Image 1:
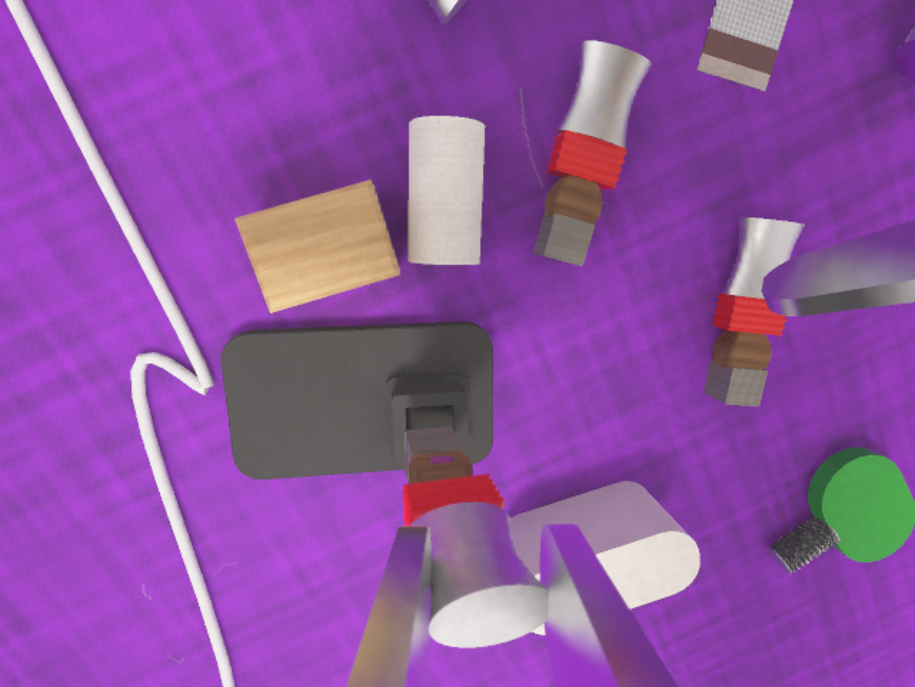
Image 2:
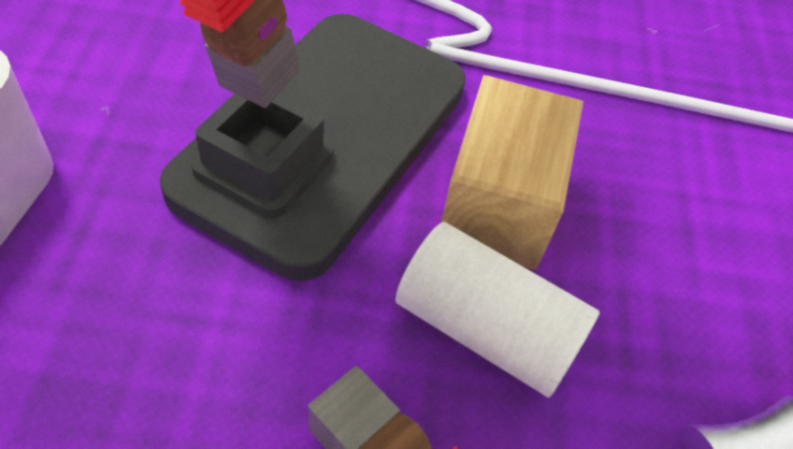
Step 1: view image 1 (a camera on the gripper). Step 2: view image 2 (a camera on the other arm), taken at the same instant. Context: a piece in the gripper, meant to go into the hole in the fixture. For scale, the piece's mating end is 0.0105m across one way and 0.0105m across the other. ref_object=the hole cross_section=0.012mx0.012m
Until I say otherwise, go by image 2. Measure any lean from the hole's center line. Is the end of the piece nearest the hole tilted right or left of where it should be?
right
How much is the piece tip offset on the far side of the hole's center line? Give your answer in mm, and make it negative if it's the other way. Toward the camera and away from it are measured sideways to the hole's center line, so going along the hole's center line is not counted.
1.3
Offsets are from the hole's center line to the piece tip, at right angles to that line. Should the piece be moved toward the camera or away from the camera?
toward the camera
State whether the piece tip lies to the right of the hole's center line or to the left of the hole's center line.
right
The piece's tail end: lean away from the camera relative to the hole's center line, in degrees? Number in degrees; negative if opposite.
-3
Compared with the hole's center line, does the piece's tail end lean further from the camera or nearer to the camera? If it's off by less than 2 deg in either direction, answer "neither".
nearer
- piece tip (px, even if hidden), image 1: x=427, y=448
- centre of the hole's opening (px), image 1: x=430, y=429
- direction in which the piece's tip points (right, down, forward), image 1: [-0.25, -0.27, 0.93]
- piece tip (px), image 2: x=260, y=79
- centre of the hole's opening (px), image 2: x=260, y=124
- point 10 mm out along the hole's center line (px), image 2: x=257, y=86
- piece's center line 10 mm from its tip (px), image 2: x=249, y=39
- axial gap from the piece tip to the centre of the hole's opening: 10.4 mm
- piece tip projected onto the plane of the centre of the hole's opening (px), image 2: x=263, y=119
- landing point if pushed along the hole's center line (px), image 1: x=425, y=431
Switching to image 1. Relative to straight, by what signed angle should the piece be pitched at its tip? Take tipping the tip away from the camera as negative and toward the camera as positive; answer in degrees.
-4°
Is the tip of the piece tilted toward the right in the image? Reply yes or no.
no
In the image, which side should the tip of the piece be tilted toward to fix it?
Right
